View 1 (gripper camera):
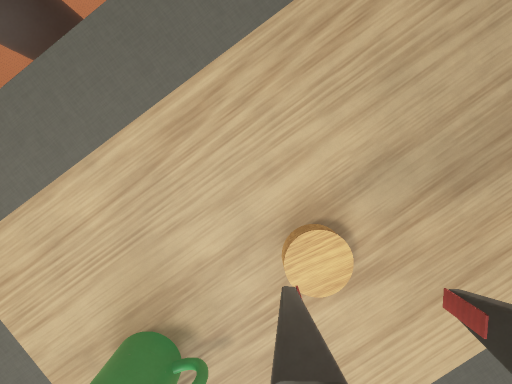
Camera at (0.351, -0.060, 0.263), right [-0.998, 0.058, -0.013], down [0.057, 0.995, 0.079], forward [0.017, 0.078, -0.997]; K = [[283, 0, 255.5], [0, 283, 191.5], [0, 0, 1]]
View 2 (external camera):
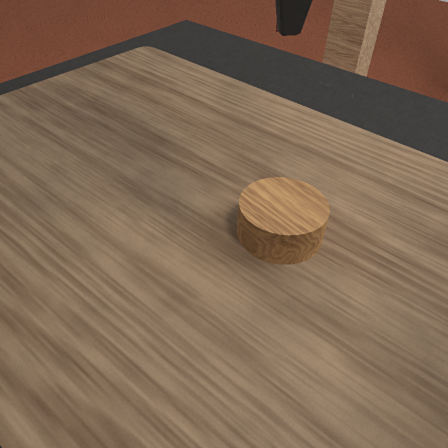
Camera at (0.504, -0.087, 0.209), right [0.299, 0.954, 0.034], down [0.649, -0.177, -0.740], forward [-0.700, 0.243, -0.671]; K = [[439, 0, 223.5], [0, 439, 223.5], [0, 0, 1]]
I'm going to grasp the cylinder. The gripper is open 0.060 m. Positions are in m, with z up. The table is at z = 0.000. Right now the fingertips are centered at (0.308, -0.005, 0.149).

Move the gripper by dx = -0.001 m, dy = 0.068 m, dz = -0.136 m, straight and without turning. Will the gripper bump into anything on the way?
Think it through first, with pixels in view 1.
Path of the gripper's tip: (369, 296) to (315, 301)
Height above the table: 0.149 m to 0.013 m
Nothing is in the way.
Answer: No
